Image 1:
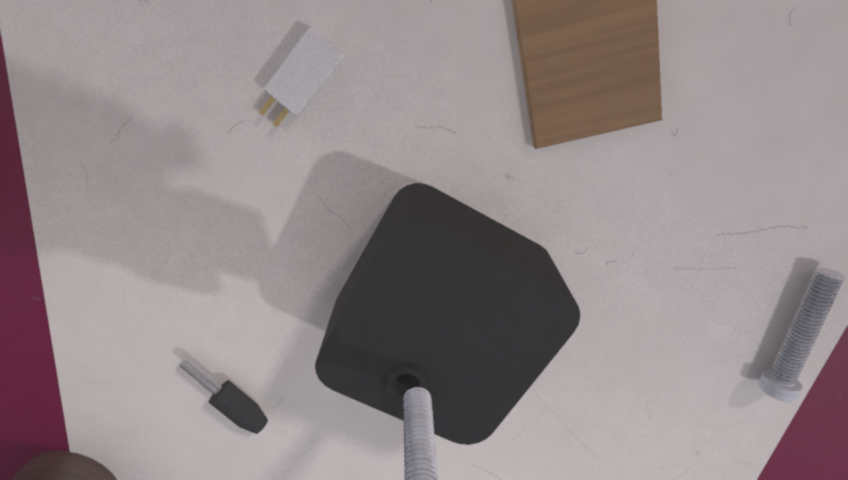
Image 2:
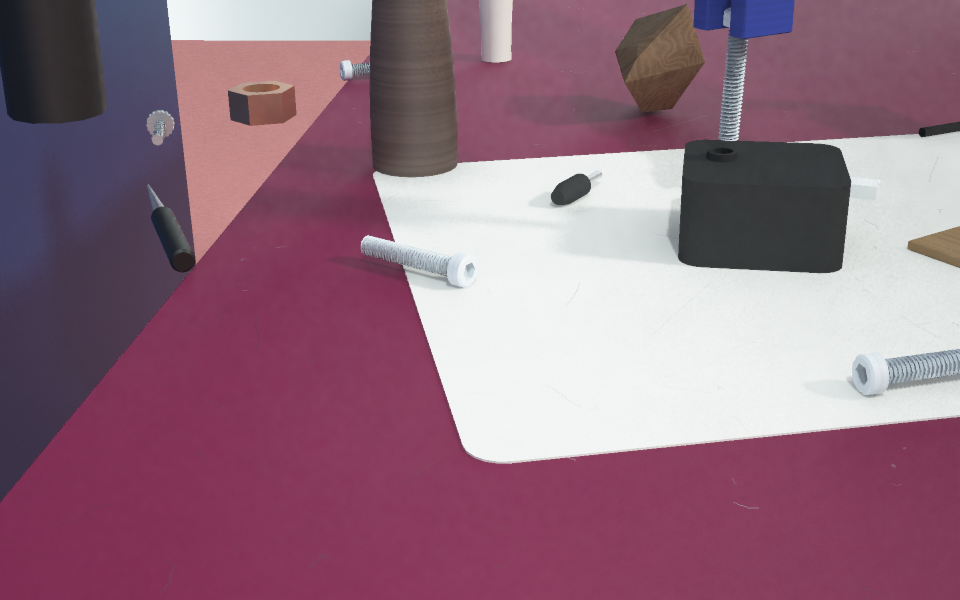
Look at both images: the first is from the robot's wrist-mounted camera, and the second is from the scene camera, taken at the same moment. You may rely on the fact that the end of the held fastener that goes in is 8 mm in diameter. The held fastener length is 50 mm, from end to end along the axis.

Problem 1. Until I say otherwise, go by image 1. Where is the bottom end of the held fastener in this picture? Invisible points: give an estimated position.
[417, 397]

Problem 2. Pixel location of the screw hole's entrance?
[406, 385]

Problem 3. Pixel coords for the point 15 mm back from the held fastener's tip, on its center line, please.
[419, 437]

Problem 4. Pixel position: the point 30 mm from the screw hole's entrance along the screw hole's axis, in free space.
[402, 469]

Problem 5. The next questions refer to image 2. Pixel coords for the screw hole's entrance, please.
[722, 150]

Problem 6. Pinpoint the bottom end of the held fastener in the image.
[728, 138]

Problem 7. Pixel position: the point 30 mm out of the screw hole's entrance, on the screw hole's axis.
[727, 75]

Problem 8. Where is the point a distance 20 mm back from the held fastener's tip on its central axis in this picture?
[733, 88]

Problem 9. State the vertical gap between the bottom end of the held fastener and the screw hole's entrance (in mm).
6 mm

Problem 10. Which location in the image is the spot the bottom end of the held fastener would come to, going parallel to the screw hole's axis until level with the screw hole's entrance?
[727, 152]

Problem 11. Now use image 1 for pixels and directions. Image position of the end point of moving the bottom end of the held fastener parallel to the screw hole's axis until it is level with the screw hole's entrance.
[417, 384]

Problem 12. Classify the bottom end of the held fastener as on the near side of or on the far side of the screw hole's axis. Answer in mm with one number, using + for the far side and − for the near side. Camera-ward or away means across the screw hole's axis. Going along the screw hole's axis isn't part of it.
-1

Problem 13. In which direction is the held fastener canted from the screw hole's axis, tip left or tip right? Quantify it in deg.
left, 3°

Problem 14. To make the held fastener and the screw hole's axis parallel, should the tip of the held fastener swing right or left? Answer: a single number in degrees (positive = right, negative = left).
3

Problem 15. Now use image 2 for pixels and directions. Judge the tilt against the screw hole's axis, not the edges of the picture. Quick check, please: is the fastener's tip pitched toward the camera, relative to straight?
No

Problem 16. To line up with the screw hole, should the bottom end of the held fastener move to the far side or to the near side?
far side

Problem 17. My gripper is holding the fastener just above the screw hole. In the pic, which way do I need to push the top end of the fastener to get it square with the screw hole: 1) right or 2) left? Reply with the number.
2
